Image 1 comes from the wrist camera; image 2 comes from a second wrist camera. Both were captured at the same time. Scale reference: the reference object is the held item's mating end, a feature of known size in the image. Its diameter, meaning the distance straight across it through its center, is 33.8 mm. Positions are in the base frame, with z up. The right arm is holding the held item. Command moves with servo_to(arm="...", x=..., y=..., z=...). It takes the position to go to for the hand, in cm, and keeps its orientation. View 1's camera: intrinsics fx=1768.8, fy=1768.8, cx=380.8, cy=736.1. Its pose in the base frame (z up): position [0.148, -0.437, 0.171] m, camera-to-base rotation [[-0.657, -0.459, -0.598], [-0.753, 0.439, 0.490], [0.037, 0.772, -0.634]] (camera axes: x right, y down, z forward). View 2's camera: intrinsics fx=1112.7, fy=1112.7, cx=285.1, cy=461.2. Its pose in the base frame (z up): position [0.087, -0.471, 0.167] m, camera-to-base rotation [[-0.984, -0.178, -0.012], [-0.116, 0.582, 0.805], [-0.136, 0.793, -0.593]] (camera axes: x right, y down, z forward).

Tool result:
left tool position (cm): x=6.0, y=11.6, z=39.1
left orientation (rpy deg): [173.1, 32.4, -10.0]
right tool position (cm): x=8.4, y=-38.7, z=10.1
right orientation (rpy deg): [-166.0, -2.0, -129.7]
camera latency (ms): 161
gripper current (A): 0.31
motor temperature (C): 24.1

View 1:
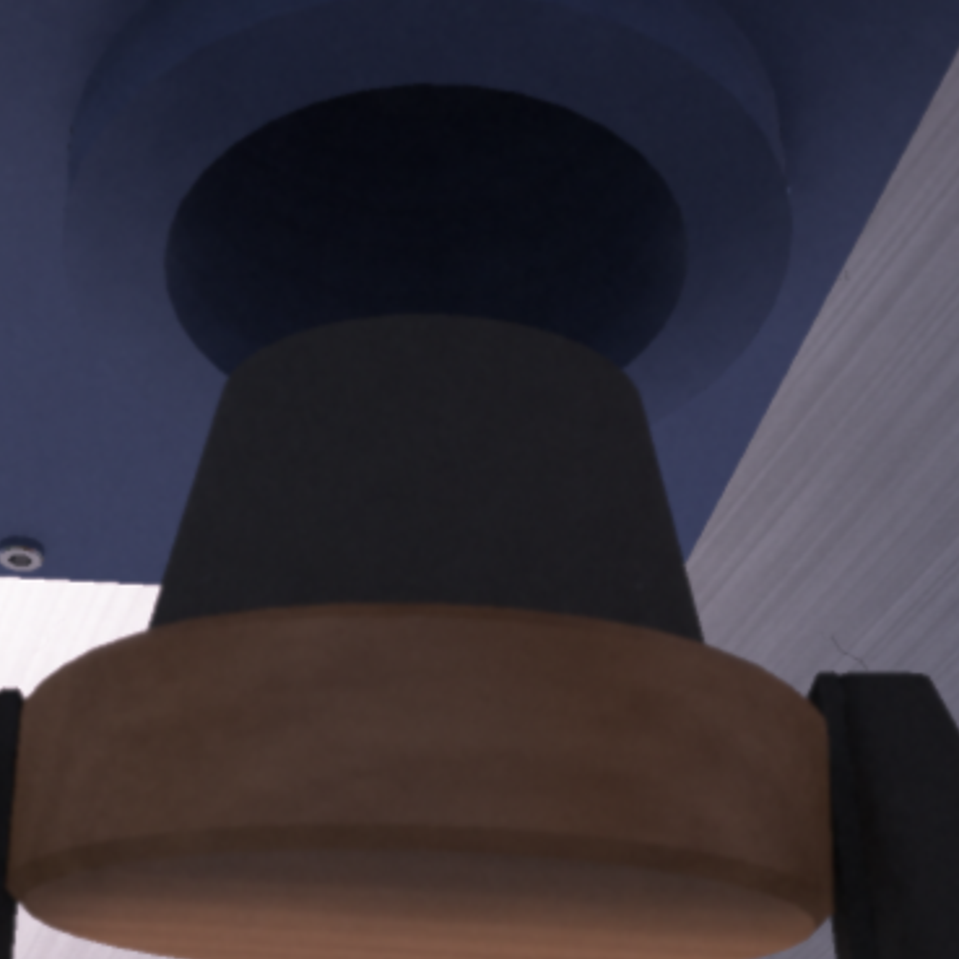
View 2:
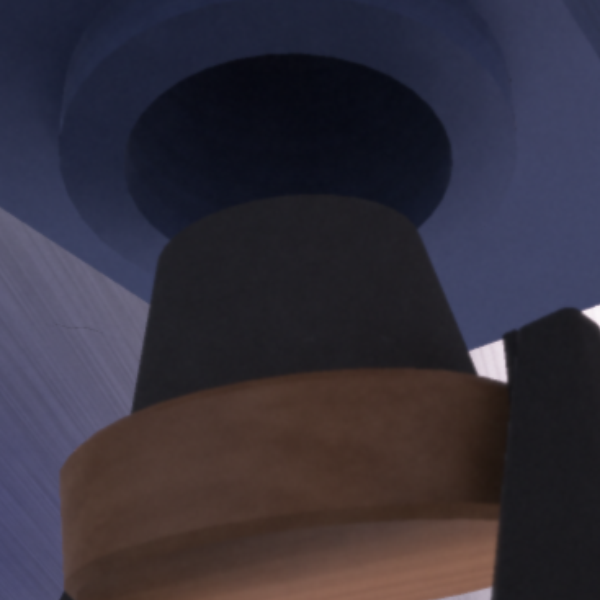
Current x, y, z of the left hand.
x=6.0, y=11.6, z=39.1

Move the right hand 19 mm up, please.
servo_to(arm="right", x=8.4, y=-38.7, z=12.0)

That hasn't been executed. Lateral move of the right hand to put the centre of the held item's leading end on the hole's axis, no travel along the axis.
servo_to(arm="right", x=8.4, y=-38.7, z=10.1)
